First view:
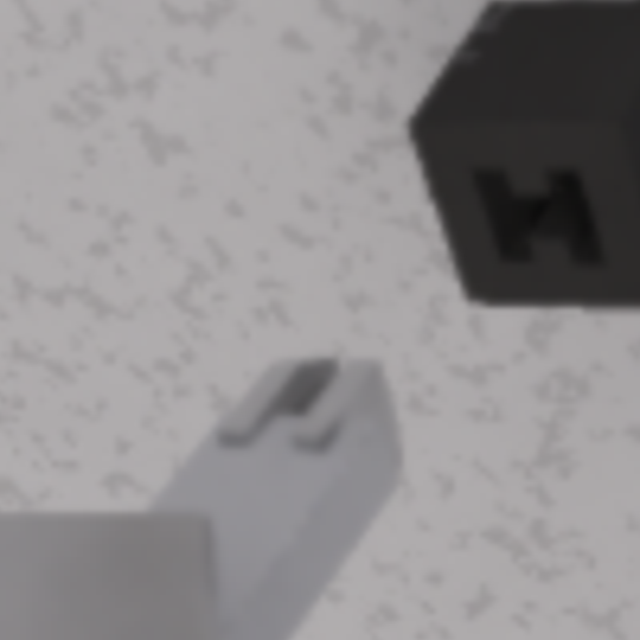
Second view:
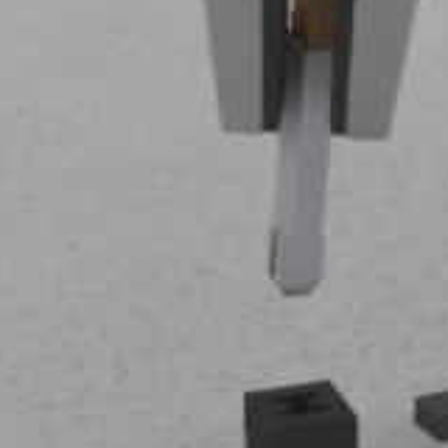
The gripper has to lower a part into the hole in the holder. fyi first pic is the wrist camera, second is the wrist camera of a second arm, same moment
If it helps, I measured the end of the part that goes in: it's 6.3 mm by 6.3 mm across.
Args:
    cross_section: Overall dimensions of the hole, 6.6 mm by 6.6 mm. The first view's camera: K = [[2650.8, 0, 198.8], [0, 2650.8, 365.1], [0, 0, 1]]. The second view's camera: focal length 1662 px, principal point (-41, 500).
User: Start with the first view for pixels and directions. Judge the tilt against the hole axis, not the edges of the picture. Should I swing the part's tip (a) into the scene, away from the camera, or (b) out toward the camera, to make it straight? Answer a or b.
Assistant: b

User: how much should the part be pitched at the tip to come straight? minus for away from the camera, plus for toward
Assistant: +4°

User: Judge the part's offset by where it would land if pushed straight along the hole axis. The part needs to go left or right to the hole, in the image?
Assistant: Right

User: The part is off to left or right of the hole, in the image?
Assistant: Left

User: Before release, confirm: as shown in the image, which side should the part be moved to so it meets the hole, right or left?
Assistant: Right

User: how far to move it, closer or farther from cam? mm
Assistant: closer, 2.4 mm

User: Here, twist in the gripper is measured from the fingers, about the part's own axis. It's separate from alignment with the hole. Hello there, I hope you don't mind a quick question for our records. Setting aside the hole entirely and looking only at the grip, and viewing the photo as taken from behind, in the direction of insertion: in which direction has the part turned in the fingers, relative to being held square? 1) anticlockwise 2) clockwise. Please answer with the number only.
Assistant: 1

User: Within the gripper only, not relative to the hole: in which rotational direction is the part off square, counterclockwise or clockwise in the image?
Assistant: Counterclockwise

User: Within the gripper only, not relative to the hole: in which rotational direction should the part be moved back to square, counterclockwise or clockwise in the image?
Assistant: Clockwise

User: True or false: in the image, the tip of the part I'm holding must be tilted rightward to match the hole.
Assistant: False

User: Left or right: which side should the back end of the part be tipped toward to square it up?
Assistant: Right

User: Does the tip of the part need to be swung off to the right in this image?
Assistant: No.
